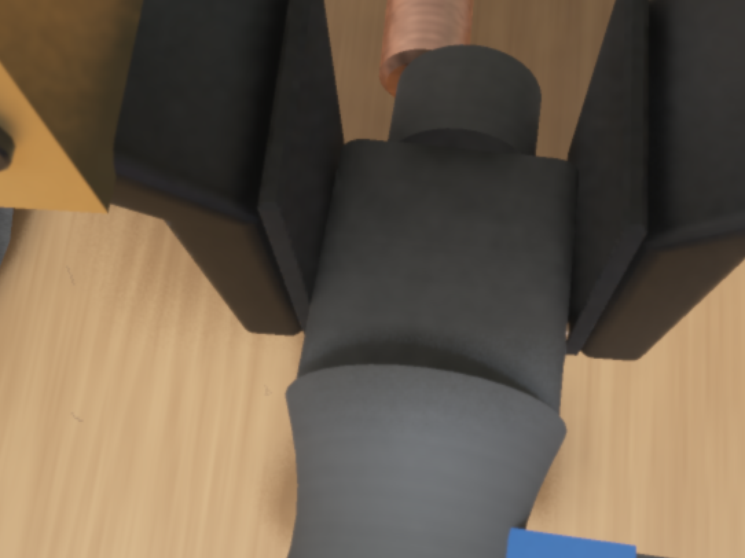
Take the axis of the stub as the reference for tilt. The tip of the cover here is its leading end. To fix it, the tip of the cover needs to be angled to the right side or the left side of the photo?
It needs to be angled to the left side.

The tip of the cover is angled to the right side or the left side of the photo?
It is angled to the right side.

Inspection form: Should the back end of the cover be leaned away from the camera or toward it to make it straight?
The back end should be leaned 5° away from the camera.

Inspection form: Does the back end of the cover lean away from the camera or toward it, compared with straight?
The back end leans 5° toward the camera.

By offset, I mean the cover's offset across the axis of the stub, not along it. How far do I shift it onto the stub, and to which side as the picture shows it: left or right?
4.7 mm to the left

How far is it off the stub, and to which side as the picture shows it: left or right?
4.7 mm to the right

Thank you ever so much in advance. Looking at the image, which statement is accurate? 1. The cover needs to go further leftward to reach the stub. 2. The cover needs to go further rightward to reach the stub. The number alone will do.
1
